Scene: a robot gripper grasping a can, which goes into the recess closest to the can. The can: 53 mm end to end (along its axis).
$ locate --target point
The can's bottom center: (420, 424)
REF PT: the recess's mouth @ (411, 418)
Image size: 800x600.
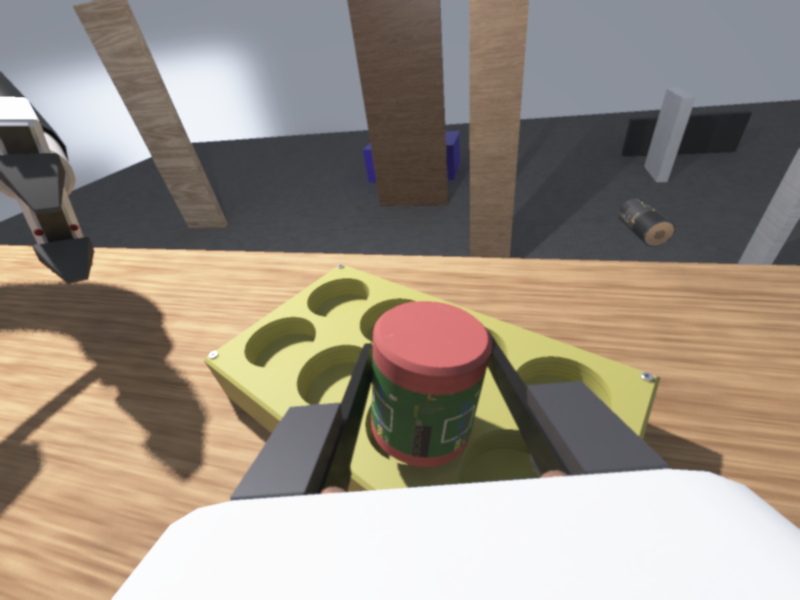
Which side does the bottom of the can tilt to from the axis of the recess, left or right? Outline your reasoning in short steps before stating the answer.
Bottom at (420, 424)
50 mm back along its center line: (432, 337)
If it were straight, that would be at (409, 346)
The difference has a component of 24.6 px right
At about 2.67 px/mm, that's 24.6 / 2.67 = 9.2 mm
Its top leans asin(9.2 / 50) = 11° that way, so its bottom points left
So: Left

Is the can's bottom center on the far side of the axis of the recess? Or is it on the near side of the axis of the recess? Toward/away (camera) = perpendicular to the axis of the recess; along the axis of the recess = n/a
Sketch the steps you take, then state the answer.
Bottom at (420, 424), recess at (411, 418)
Gap along the axis ≈ 8.8 mm
Pushed straight in, it lands at (422, 435)
Its miss has a component of 18.4 px to the near side
Scale that way ≈ 1.86 px/mm
Offset = 18.4 / 1.86 = 9.9 mm
So: Near side

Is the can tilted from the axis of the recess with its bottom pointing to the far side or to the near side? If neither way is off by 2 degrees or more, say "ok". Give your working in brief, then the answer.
Bottom at (420, 424)
50 mm back along its center line: (432, 337)
If it were straight, that would be at (409, 346)
The difference has a component of 7.7 px to the far side
At about 1.9 px/mm, that's 7.7 / 1.9 = 4.1 mm
Its top leans asin(4.1 / 50) = 5° that way, so its bottom points to the near side
So: Near side
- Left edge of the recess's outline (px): (365, 425)
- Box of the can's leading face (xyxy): [376, 391, 465, 465]
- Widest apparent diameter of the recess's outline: 95 px
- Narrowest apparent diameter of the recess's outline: 83 px
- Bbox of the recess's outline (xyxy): [365, 380, 459, 464]
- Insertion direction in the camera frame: [0.12, 0.78, 0.61]
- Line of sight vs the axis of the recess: 34 degrees
